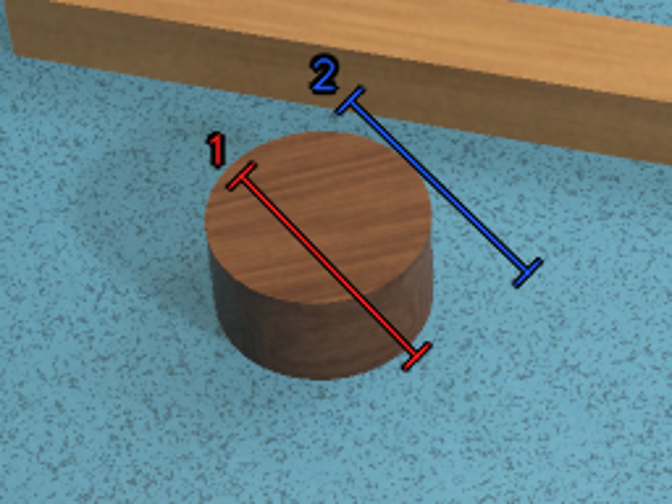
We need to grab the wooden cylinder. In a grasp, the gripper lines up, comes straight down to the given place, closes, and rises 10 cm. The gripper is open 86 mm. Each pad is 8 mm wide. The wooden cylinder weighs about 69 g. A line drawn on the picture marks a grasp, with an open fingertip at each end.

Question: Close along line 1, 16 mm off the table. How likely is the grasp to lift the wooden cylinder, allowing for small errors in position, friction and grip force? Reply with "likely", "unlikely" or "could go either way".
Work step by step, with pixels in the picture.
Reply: Open fingertips: (241, 176) and (416, 356)
Way in: clear.
The fingers overlap it by 19 mm from their tips.
Width at the pads: 64 mm
Once gripped, the pads press on it head-on.
Weight: about 69 g
Center of mass: (321, 254), 0 mm horizontally from the middle of where it's gripped
The pads can hold that.
Answer: likely
